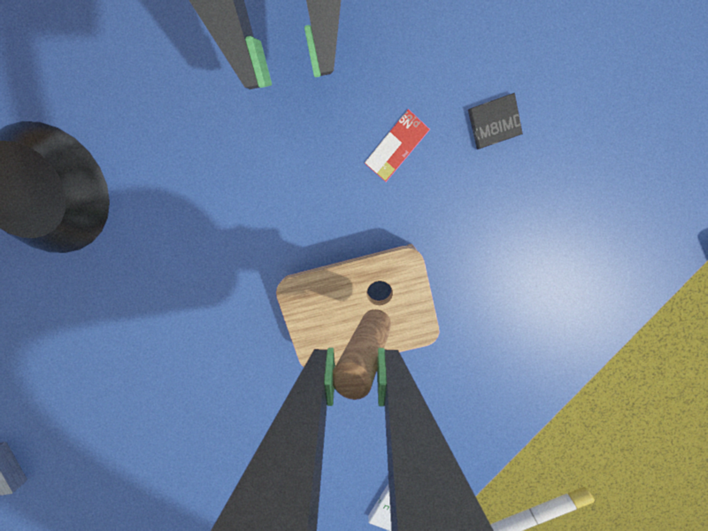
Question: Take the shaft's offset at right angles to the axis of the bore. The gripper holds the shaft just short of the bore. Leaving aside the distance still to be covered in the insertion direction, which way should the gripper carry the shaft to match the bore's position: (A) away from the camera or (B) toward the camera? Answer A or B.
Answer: B
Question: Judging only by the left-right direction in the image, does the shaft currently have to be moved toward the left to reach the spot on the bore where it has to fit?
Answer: No
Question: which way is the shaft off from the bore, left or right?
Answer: left
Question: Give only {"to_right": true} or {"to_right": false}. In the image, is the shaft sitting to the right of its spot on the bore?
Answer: {"to_right": false}
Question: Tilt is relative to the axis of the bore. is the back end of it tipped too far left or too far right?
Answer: left
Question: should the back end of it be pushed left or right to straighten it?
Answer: right
